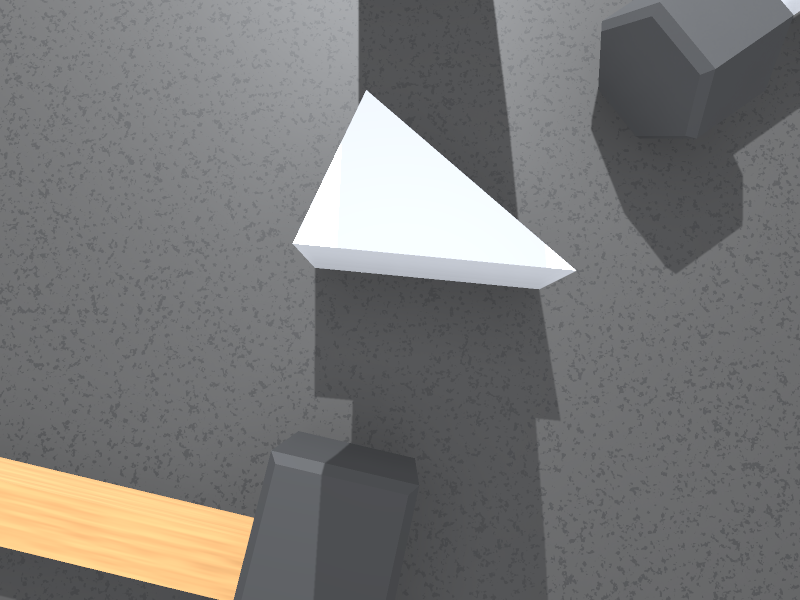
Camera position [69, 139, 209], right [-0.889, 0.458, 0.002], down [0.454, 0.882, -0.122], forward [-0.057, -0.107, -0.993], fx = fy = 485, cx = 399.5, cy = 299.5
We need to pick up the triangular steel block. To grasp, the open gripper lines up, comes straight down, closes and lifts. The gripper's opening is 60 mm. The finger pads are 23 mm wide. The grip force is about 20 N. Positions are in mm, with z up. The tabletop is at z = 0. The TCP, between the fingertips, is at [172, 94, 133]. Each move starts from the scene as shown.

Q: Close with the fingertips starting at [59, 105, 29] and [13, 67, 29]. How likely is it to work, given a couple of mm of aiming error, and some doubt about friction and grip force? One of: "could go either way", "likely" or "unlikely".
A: could go either way

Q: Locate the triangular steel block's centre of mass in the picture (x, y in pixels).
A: [409, 218]

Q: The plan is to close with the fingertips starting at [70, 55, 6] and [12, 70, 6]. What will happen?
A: It slips out of the fingers as they lift.
